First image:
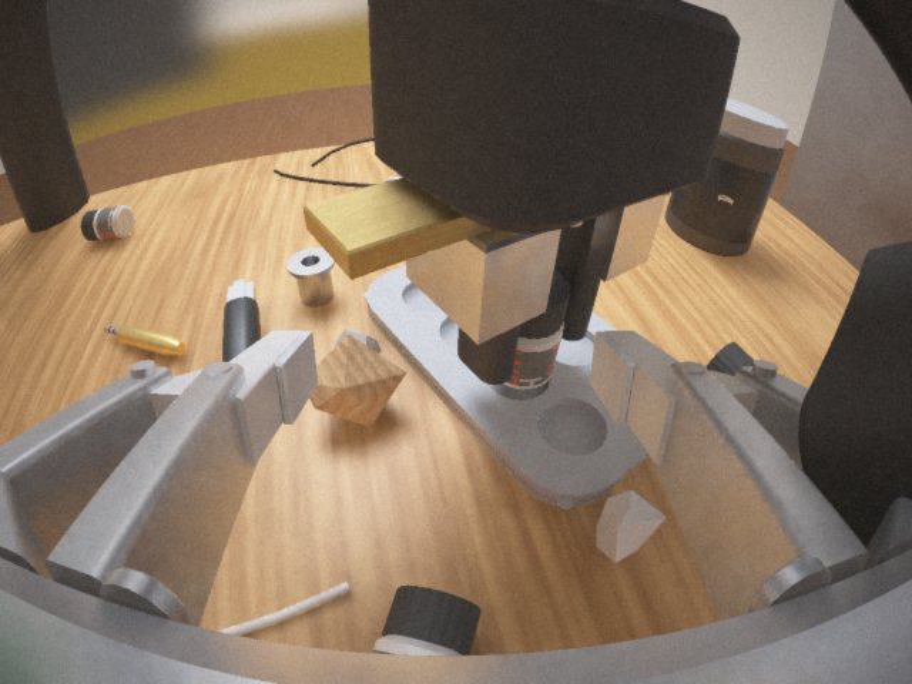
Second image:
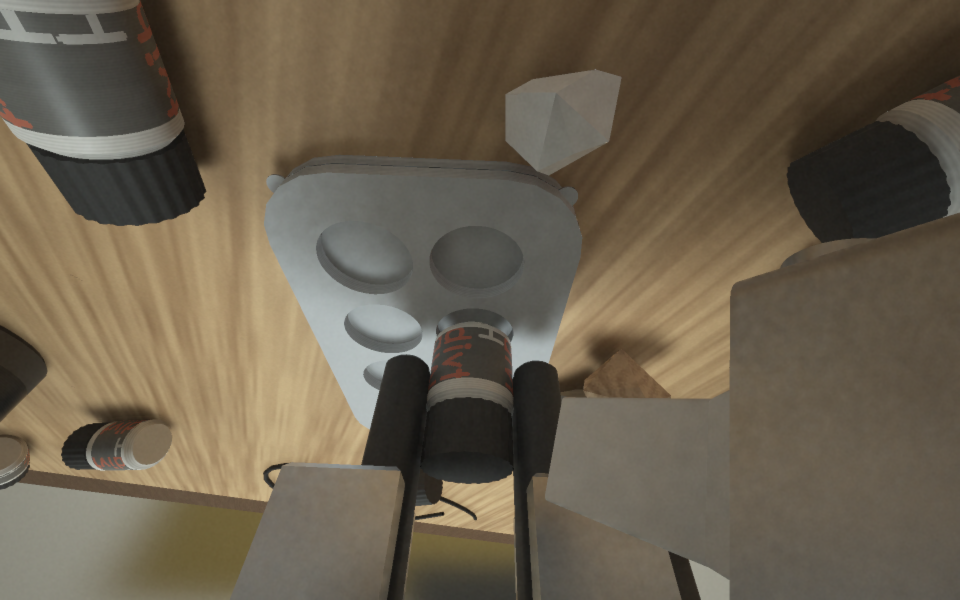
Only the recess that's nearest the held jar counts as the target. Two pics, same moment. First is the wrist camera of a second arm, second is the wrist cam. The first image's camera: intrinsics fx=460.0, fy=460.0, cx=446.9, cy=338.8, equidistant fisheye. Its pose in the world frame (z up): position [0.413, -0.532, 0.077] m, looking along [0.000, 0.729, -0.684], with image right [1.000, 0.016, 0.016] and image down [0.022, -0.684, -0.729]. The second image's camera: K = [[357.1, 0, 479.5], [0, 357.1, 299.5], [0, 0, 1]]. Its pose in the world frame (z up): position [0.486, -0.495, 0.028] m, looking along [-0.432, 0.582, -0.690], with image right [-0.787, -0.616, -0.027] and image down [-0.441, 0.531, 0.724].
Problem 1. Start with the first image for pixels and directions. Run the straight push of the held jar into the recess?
Yes. It's lined up and straight, so push it straight in.
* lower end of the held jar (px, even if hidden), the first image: (520,368)
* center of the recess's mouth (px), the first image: (517,374)
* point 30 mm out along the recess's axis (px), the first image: (529,305)
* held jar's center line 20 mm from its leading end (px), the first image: (528,324)
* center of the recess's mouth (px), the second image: (474,334)
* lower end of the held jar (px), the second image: (473,341)
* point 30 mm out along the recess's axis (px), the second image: (469,433)
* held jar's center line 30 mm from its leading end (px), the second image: (468,445)
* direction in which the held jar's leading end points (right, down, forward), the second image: [0.03, -0.72, 0.69]
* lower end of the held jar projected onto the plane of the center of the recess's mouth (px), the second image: (473,333)
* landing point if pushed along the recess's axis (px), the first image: (518,374)
